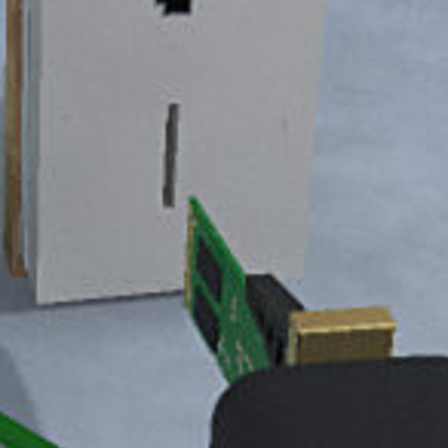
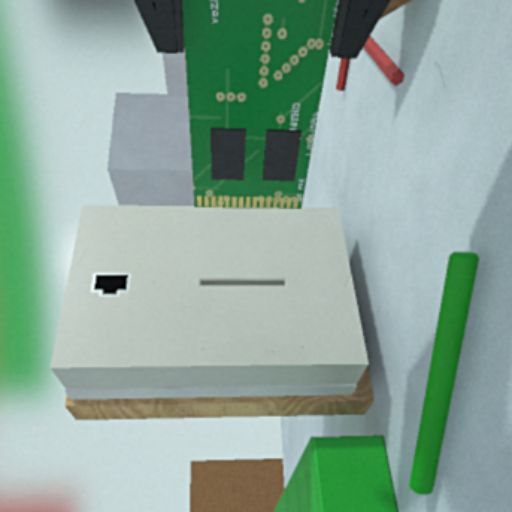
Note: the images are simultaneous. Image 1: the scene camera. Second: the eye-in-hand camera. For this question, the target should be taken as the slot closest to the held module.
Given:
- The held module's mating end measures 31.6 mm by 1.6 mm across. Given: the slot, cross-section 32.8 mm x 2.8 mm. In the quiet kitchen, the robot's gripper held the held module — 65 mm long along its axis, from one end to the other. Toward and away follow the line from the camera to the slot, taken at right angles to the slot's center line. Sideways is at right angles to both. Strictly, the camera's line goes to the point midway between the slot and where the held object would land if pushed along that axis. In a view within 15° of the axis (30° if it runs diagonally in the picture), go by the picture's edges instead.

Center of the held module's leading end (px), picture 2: (248, 206)
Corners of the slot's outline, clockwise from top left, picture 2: (200, 279), (284, 279), (285, 285), (200, 285)
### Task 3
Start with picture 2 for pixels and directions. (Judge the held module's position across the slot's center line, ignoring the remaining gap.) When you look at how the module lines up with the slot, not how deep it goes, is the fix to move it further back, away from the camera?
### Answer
Yes
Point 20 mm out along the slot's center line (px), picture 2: (245, 245)
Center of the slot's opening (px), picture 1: (170, 158)
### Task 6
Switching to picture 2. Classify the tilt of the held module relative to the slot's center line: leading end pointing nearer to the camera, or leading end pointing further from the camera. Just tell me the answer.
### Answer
Nearer
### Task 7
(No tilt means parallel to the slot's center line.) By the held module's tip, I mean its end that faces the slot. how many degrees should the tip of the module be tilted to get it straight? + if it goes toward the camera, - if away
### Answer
-5°
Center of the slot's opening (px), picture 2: (243, 282)
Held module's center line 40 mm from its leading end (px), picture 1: (249, 352)
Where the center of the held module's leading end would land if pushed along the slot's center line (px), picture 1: (147, 159)
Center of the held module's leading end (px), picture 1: (188, 250)
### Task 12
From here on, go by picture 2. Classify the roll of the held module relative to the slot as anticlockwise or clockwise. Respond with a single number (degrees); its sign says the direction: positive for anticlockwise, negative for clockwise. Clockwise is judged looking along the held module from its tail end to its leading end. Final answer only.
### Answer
0
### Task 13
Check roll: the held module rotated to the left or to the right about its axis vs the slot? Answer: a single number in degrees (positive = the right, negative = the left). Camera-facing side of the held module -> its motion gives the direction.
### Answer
0
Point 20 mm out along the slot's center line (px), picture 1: (189, 198)
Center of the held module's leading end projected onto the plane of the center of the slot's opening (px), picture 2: (242, 295)
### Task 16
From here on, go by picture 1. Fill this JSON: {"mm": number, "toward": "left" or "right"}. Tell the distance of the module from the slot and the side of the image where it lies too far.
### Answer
{"mm": 6, "toward": "left"}
